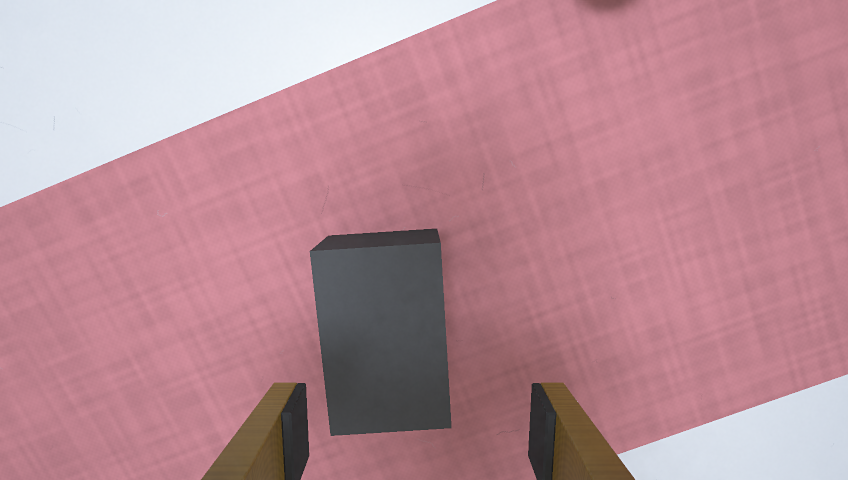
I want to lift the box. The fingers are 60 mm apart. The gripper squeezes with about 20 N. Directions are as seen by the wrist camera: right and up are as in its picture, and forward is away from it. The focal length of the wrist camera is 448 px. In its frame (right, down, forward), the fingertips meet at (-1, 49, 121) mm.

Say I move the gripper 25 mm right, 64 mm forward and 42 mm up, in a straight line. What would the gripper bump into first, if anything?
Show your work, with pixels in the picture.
Path of the gripper's tip: (419, 419) to (480, 255)
Height above the table: 97 mm to 27 mm
After 70 mm, a finger hits the box at (397, 245).
Answer: The box
